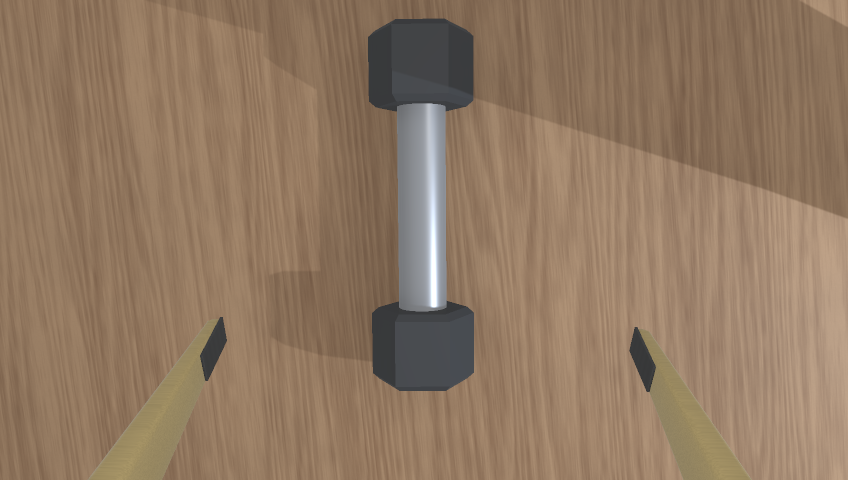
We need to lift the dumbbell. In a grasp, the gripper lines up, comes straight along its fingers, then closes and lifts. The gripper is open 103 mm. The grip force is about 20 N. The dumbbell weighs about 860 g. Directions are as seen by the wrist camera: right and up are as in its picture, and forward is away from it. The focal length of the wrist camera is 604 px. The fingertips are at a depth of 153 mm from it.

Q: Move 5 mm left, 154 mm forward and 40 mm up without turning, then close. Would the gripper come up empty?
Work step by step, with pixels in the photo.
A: Open fingertips: (315, 205) and (518, 209)
Their height above the table: 19 mm
Way in: clear.
The fingers overlap it by 19 mm from their tips.
Width at the pads: 23 mm
Once gripped, the pads press on it head-on.
Weight: about 860 g
Center of mass: (422, 208)
The pads can hold that.
Answer: No.

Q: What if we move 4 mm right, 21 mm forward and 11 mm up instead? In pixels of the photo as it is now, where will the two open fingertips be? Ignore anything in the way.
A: (262, 279) and (620, 288)

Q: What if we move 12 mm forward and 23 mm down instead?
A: (239, 405) and (616, 415)
